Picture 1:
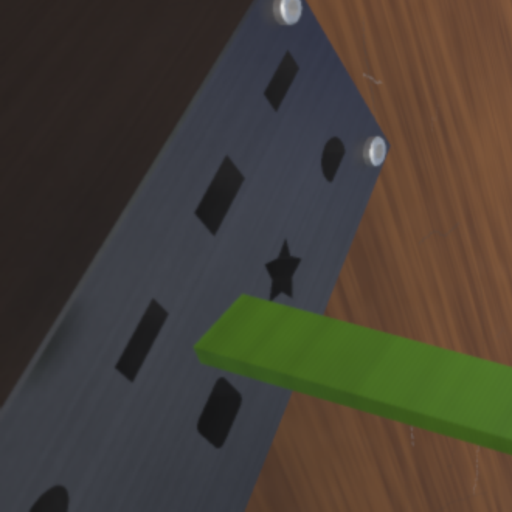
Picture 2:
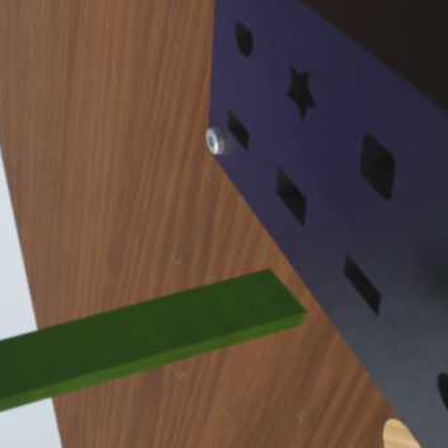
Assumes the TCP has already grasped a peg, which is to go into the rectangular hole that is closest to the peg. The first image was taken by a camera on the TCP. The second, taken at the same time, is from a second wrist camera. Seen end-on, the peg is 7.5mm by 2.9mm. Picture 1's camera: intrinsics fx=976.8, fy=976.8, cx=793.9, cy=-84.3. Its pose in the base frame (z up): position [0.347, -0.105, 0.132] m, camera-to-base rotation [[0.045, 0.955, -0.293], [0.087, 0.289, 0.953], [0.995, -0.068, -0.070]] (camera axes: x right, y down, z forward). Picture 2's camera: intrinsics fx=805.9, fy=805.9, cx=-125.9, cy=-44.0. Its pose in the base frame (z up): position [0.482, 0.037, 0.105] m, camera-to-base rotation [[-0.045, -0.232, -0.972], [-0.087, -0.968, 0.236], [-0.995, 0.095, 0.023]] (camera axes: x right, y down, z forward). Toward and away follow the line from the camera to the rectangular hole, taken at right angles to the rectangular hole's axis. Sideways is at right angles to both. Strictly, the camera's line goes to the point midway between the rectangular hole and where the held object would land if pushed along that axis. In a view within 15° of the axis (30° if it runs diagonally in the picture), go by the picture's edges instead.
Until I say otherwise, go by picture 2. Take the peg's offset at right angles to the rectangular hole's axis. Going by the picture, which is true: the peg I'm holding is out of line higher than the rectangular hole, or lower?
lower

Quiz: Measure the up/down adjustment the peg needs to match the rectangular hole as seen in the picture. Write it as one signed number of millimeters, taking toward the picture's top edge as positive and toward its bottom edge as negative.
+0.7 mm

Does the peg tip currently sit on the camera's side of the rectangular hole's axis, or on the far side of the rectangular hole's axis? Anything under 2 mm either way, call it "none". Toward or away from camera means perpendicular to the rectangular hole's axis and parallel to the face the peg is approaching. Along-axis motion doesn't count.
none

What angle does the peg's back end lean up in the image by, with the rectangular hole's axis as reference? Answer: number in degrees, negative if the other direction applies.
-8

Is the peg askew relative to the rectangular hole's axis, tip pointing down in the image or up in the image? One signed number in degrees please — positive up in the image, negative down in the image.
8

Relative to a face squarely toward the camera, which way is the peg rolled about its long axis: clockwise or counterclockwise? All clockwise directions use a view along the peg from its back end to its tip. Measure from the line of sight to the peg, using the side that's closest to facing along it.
Counterclockwise

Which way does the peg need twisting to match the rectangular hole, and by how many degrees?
Counterclockwise, 11°

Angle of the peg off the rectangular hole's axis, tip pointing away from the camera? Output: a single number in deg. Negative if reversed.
13
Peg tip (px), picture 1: (221, 327)
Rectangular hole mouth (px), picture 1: (142, 339)
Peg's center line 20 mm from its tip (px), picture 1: (368, 369)
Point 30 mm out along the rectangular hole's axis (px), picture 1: (386, 330)
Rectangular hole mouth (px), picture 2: (361, 283)
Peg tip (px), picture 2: (285, 295)
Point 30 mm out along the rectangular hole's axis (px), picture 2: (148, 301)
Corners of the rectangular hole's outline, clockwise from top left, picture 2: (345, 251), (381, 294), (378, 317), (343, 273)
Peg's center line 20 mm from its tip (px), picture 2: (161, 330)
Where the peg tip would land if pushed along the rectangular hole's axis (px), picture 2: (359, 289)
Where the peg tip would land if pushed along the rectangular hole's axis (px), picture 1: (138, 331)

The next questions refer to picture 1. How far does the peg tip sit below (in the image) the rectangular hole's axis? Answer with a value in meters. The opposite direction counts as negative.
-0.0010

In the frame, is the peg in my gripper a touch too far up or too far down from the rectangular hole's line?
up
